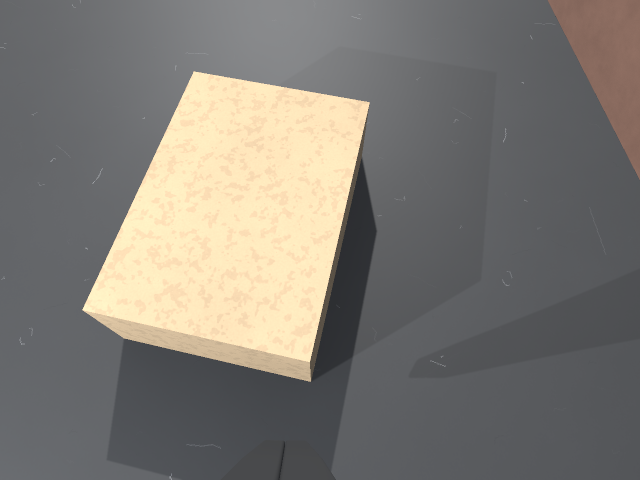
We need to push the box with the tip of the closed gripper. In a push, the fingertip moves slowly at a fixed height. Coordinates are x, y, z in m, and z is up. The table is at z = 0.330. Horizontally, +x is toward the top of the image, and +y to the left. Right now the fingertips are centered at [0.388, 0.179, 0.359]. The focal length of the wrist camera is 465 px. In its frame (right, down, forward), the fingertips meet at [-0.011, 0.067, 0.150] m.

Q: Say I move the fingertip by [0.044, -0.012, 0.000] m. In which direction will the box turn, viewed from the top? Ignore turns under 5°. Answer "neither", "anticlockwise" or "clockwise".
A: anticlockwise

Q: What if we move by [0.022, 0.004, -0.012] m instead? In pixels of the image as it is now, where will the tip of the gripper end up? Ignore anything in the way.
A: [277, 383]

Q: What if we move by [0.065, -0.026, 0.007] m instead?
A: [359, 255]

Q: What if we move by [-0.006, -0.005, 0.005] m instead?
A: [299, 468]

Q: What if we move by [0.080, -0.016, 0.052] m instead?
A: [338, 147]

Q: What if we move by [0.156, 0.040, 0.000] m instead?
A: [212, 84]

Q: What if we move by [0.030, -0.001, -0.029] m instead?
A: [294, 370]
